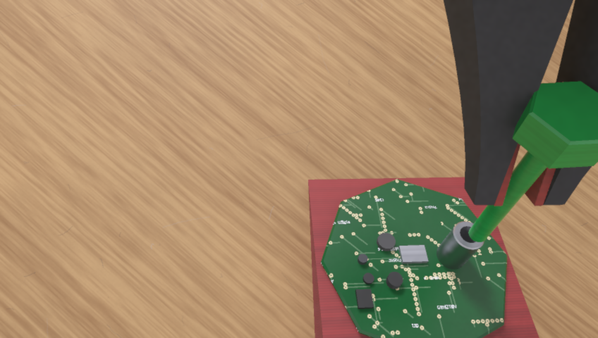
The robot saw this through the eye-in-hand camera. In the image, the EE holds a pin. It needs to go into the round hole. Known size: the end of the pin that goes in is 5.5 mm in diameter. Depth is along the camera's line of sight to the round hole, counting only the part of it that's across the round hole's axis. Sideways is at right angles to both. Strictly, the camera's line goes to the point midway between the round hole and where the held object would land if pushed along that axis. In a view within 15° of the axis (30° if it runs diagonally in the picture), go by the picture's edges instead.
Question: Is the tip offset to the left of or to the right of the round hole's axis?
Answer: Right
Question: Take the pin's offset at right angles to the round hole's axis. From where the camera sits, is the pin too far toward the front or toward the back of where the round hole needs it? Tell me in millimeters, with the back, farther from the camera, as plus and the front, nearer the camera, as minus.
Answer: -2 mm
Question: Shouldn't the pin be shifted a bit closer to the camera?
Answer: No
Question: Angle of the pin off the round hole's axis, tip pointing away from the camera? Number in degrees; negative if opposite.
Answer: +3.8
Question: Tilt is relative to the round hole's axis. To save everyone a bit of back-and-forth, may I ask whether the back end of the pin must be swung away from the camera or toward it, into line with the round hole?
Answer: Away
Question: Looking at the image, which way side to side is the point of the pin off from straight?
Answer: Right
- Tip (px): (477, 234)
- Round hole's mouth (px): (469, 234)
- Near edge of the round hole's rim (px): (464, 240)
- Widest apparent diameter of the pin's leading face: 19 px
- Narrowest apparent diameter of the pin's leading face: 15 px
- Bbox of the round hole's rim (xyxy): [459, 226, 478, 243]
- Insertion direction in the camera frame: [-0.07, 0.58, 0.81]
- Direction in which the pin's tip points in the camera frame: [0.00, 0.56, 0.83]
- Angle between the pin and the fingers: 25.1°
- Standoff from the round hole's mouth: 5 mm
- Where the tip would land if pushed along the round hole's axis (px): (470, 241)
